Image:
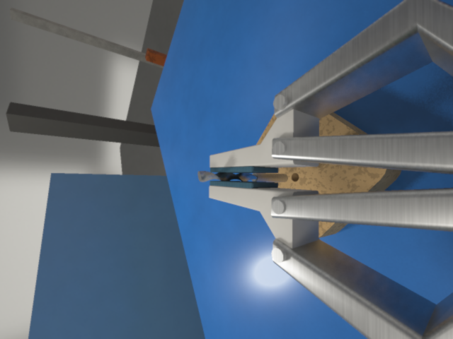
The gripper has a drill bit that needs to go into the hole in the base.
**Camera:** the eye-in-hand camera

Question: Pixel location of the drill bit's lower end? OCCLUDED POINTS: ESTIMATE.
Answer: (285,178)

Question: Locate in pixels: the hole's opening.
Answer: (295,177)

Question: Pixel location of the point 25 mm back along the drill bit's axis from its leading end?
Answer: (257,177)

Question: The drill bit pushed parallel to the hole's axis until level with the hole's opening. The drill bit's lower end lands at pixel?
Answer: (297,178)

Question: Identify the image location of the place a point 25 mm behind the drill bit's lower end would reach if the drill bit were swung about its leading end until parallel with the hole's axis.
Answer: (255,177)

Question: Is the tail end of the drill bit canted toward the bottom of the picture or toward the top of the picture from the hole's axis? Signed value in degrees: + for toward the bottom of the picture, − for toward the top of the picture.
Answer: 0

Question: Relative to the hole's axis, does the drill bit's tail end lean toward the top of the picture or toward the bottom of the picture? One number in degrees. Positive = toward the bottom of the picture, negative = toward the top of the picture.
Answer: 0

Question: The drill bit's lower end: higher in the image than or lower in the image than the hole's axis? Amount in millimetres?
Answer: lower, 0.7 mm

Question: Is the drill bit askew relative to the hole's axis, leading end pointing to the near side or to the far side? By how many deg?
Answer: far side, 3°

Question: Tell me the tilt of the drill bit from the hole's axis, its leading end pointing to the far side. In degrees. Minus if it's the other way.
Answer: 3

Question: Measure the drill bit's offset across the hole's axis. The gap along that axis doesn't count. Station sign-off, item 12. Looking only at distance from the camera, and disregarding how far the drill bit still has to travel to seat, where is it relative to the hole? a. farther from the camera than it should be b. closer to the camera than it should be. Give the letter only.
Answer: b

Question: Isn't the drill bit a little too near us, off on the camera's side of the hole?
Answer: Yes
